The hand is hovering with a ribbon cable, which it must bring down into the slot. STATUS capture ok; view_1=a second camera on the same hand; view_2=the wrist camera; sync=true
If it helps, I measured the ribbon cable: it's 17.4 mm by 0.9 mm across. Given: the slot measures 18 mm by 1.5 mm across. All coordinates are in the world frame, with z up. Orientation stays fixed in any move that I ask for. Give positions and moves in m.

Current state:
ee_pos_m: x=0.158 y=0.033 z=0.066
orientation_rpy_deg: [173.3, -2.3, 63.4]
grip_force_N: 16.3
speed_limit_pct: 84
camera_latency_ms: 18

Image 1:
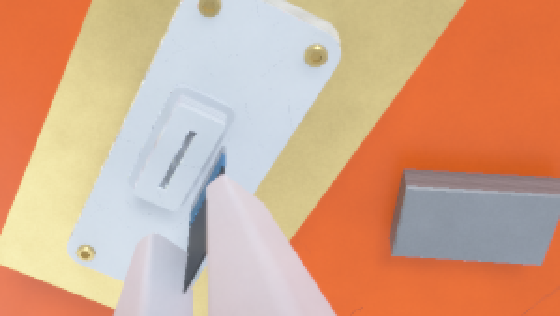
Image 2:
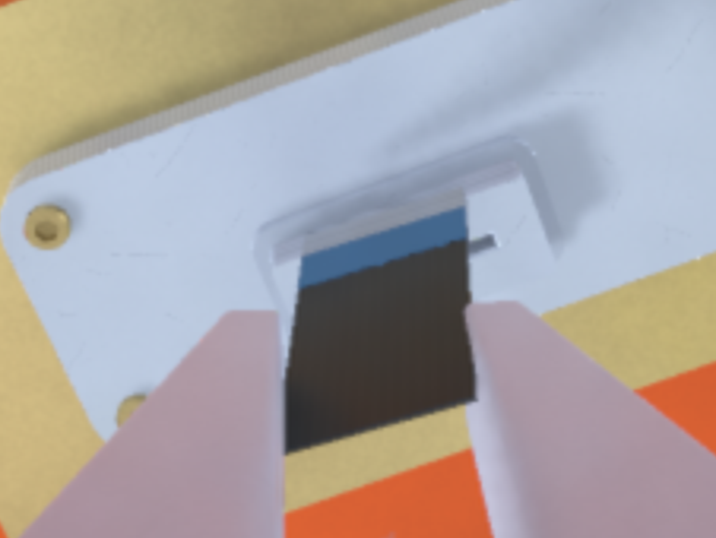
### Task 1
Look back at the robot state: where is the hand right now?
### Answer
x=0.158 y=0.033 z=0.066

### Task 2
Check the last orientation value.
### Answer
[173.3, -2.3, 63.4]

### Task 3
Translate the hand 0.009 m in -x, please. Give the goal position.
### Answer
x=0.149 y=0.033 z=0.066
